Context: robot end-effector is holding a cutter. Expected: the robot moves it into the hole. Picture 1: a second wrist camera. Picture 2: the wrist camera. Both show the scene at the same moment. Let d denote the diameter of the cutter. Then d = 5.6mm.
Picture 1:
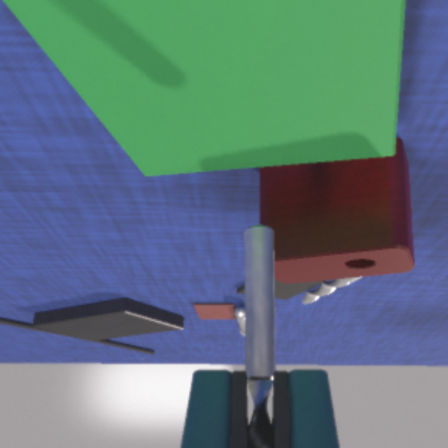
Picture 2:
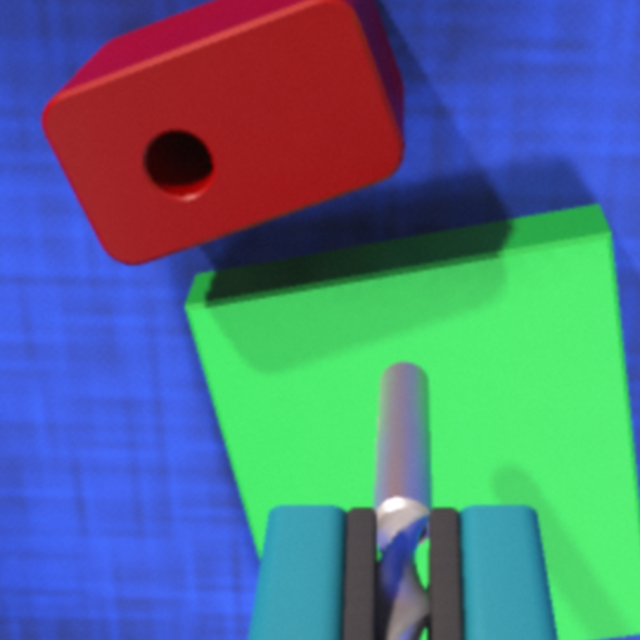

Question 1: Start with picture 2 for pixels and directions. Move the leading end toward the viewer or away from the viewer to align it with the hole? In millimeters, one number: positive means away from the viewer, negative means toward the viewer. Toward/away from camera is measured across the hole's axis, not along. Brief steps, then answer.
Picture 2: leading end at [404, 381], hole at [178, 165]
Picture 1: leading end at [259, 229], hole at [359, 264]
Let g be the gap along the axis, d the offset away from picture 2's camera, and s the offset to the right in picture 2
s ≈ 28.0 mm
In picture 2 it looks 8.9 mm out along the axis: 0.34 g + 0.89 d - 0.3 s = 8.9
In picture 1 it looks -7.6 mm out along the axis: 0.95 g - 0.29 d - 0.12 s = -7.6
Solving: g = 1.3 mm, d = 18.9 mm
Answer: -18.9
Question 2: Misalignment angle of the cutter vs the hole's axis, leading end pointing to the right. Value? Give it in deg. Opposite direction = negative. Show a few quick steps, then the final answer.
Leading end at [404, 381]
30 mm back along its center line: [402, 533]
If it were straight, that would be at [405, 536]
The difference has a component of 4.1 px to the left
At about 11.02 px/mm, that's 4.1 / 11.02 = 0.4 mm
Its back end leans asin(0.4 / 30) = 1° that way, so its leading end points to the right
Answer: 1
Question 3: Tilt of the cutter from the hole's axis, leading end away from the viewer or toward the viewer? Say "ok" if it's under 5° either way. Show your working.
If it were straight, the cutter would be seen about 28° from end-on
It's seen about 27° from end-on
Its back end leans 28 - 27 = 1° toward the viewer, so its leading end points away from the viewer
Answer: ok
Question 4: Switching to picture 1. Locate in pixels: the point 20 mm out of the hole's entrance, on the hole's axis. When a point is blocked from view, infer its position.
[362, 349]
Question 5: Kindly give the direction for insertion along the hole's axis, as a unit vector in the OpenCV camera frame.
[0.00, -0.97, 0.23]
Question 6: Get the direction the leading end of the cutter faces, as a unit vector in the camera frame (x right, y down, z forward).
[-0.01, -0.98, 0.22]
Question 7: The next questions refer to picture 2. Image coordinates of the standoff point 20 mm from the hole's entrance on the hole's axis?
[142, 234]
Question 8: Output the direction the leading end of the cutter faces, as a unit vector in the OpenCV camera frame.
[0.01, -0.47, 0.88]
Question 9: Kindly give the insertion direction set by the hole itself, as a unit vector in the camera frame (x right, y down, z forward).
[0.00, -0.48, 0.88]
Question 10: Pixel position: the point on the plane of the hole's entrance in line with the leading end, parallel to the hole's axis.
[404, 377]
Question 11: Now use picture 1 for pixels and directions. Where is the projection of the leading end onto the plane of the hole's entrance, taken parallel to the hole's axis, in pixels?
[259, 223]
